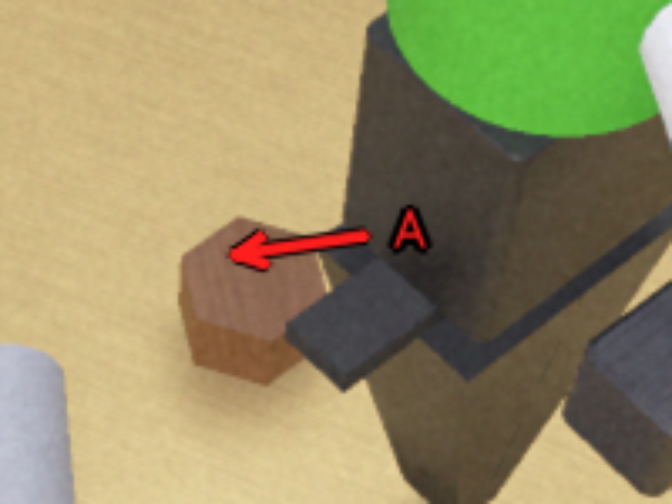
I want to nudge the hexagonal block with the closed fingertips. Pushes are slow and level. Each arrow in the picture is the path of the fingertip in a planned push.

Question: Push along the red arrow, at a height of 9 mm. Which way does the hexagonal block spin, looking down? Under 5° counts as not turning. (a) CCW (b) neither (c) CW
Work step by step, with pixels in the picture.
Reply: The push goes from (364, 235) to (236, 254).
In the picture, it goes mostly left.
The center of mass is at (252, 300).
The push's line passes above the center of mass.
Pushing left, above the center of mass, turns it counterclockwise.
Answer: a
